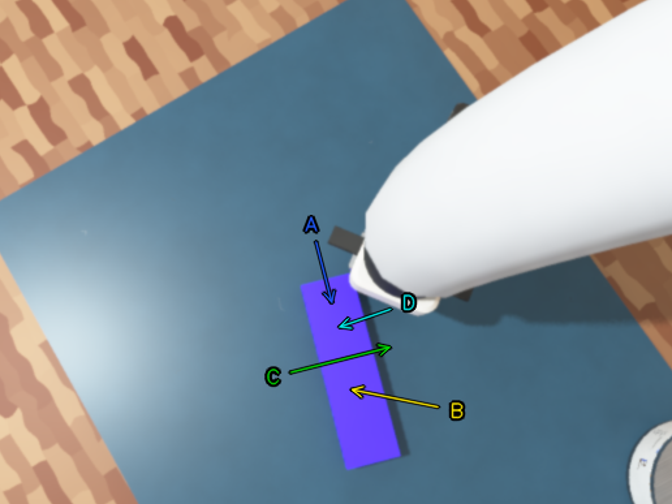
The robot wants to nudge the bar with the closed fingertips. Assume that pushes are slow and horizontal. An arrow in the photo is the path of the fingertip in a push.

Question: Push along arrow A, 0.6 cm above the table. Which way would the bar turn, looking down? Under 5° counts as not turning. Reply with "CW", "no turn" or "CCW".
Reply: no turn
